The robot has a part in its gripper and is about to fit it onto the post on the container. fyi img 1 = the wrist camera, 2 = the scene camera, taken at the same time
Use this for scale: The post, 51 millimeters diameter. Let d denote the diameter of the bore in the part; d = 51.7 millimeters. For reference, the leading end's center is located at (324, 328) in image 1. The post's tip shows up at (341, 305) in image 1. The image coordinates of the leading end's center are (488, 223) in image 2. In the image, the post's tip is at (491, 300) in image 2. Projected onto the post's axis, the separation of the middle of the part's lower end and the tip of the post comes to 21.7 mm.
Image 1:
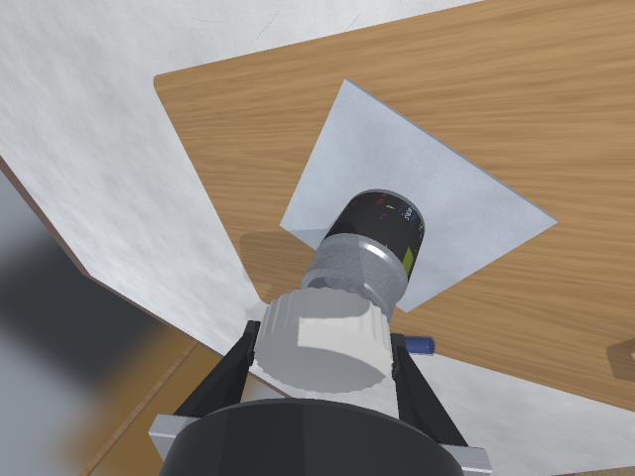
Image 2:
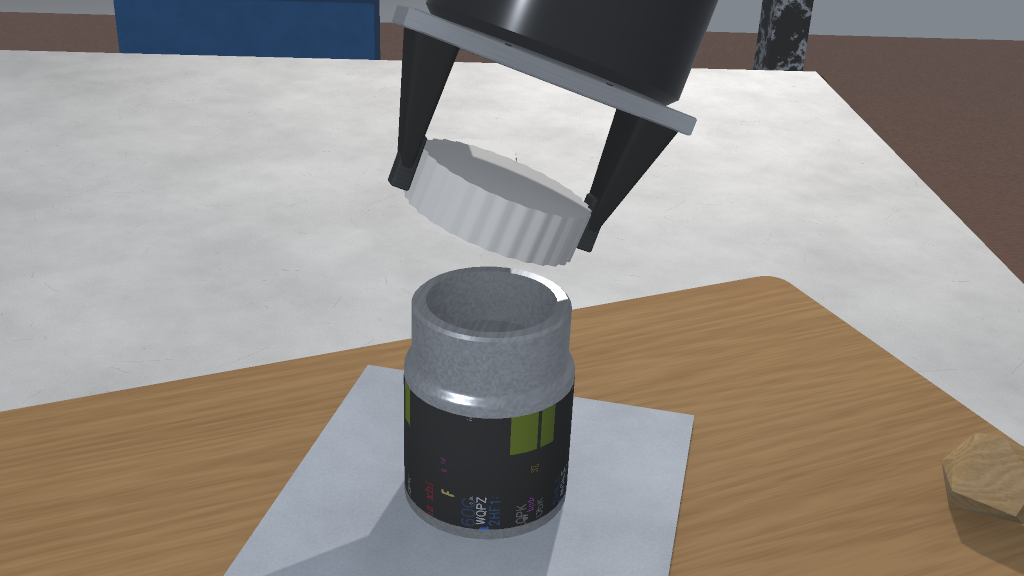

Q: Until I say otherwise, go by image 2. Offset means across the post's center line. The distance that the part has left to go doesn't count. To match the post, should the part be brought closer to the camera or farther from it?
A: Closer
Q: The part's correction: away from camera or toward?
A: Toward the camera.
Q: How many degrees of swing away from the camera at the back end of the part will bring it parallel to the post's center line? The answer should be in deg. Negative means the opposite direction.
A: -8
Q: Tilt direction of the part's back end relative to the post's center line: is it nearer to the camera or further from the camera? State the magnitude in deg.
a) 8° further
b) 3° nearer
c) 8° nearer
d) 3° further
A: a
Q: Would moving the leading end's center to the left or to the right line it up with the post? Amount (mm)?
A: 1.9 mm right
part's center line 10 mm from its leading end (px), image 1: (323, 349)
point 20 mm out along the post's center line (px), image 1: (325, 337)
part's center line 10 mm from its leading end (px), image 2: (500, 195)
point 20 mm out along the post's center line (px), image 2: (493, 242)
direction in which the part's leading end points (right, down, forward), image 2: [-0.38, 0.87, 0.30]
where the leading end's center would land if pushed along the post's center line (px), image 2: (486, 284)
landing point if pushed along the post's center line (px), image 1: (343, 293)
